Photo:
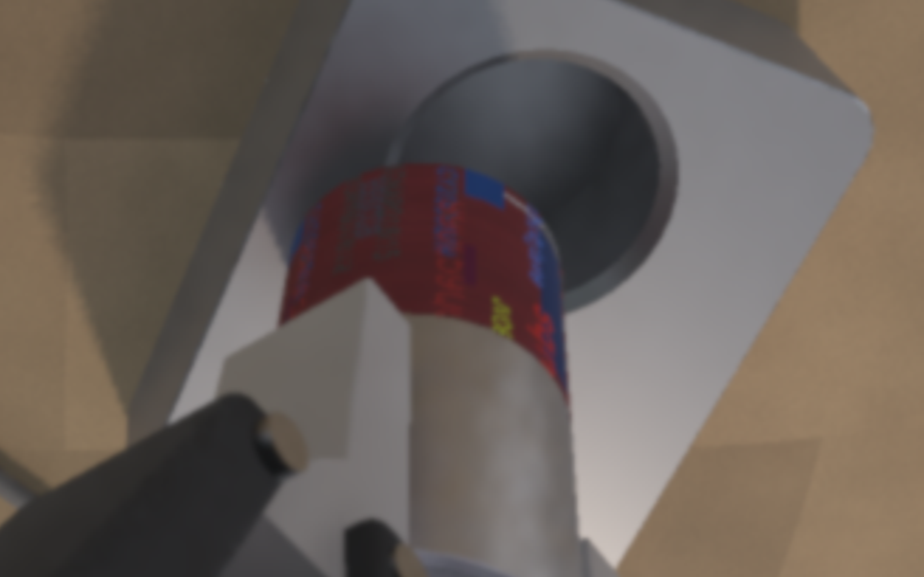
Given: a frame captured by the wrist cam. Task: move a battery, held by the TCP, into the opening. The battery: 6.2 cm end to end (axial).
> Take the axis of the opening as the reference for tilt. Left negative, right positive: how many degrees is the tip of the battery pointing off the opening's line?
11°
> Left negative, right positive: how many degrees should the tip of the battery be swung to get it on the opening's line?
-11°
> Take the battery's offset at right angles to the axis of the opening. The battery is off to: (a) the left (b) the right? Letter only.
a
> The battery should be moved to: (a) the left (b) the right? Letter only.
b
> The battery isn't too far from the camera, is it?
Yes, it is.
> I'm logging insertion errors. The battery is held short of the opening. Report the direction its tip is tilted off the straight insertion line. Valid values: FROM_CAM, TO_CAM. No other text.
TO_CAM
